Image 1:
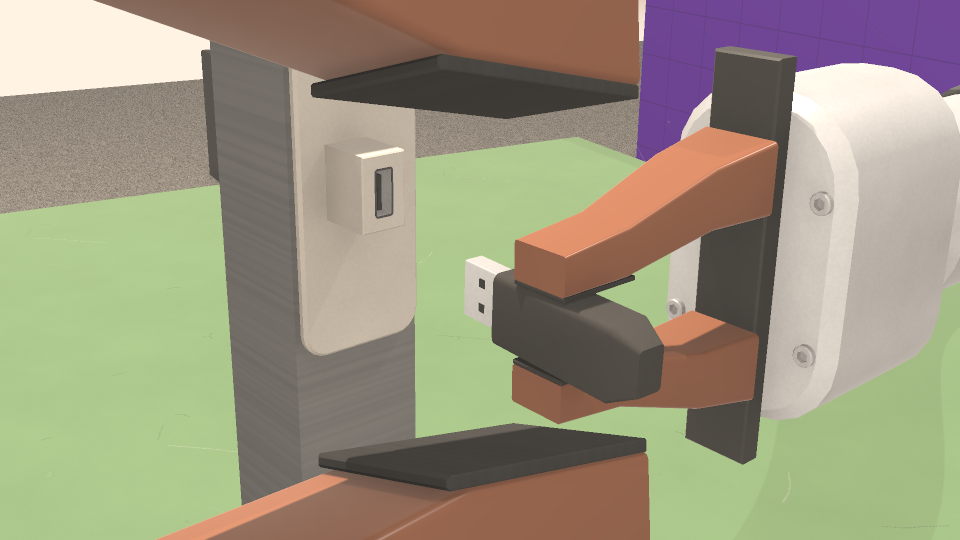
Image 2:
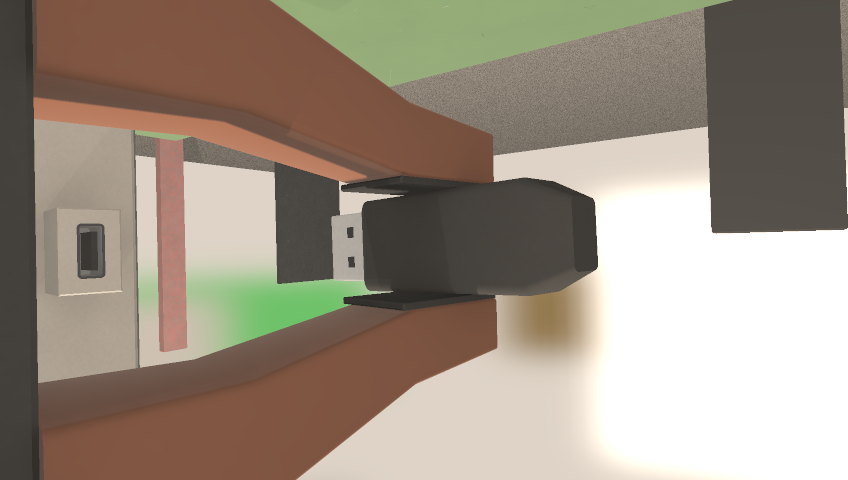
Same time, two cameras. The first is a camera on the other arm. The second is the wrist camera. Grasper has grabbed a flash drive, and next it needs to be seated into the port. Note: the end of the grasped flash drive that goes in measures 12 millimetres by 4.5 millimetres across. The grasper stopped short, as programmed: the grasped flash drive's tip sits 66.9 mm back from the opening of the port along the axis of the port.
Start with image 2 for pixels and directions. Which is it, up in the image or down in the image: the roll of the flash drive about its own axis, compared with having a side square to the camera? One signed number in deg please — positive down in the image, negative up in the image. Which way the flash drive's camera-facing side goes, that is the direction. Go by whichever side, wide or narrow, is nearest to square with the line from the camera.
-1
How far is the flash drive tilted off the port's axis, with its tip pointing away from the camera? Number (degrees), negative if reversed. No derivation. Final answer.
-1
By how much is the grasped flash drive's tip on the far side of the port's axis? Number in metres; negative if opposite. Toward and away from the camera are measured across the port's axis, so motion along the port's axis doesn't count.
0.0262
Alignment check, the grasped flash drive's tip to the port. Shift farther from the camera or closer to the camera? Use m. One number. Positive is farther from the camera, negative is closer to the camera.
-0.0262
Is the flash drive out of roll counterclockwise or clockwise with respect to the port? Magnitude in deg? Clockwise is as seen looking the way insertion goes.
0°
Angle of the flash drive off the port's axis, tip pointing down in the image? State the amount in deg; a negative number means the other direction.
1
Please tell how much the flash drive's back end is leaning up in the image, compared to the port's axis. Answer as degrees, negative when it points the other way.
1
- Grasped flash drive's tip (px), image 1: (472, 284)
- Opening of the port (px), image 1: (384, 192)
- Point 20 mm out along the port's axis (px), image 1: (431, 210)
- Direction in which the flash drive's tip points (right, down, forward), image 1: [-0.63, -0.29, 0.72]
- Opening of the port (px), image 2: (91, 251)
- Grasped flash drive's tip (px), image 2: (341, 248)
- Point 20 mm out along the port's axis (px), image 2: (114, 249)
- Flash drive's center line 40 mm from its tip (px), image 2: (522, 237)
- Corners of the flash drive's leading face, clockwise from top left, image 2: (330, 216), (349, 216), (352, 279), (332, 280)
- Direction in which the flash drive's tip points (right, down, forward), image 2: [-0.72, 0.05, 0.70]
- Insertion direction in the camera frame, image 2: [-0.70, 0.03, 0.71]
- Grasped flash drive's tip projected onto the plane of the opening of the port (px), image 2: (199, 251)
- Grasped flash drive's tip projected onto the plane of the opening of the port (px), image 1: (297, 207)
